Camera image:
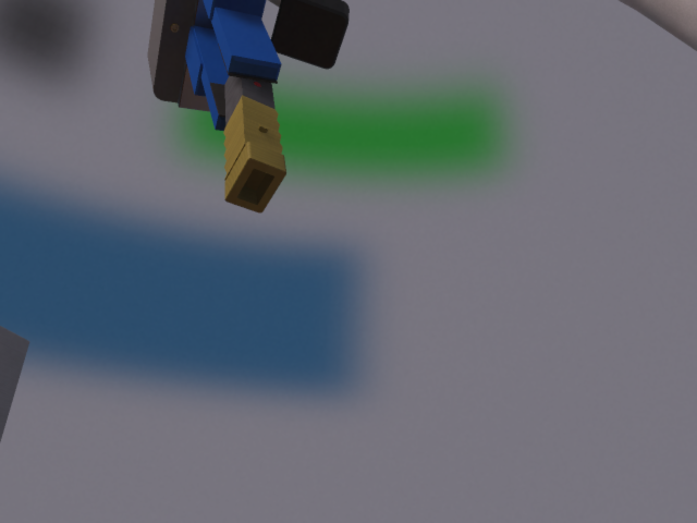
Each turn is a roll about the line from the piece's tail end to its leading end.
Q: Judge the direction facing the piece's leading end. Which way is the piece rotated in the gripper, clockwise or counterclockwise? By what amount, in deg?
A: 12° clockwise

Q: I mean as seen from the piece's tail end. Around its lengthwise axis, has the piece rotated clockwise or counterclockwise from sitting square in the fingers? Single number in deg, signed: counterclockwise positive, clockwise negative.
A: 12

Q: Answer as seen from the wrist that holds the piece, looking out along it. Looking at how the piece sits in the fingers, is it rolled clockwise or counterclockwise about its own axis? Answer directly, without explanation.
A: Counterclockwise

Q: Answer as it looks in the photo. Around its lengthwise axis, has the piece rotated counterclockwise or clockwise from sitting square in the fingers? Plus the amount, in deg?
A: 12° clockwise
